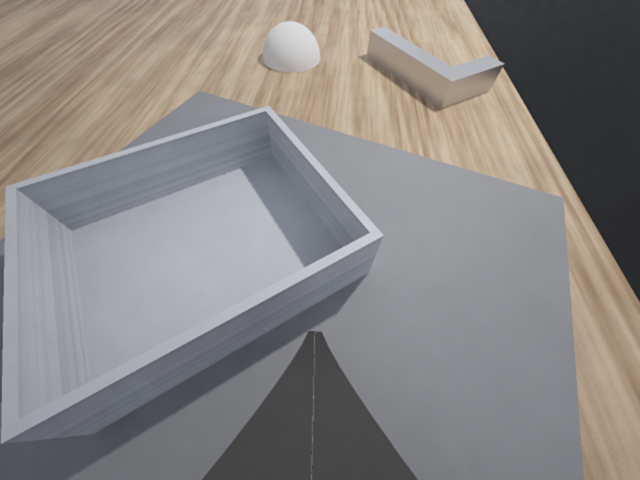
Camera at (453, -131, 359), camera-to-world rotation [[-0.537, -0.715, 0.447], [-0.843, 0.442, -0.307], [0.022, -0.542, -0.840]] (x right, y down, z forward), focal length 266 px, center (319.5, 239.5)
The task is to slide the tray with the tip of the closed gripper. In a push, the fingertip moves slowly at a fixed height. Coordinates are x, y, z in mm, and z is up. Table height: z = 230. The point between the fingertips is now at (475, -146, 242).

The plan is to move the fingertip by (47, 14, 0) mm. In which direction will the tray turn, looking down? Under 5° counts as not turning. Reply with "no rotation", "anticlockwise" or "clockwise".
no rotation
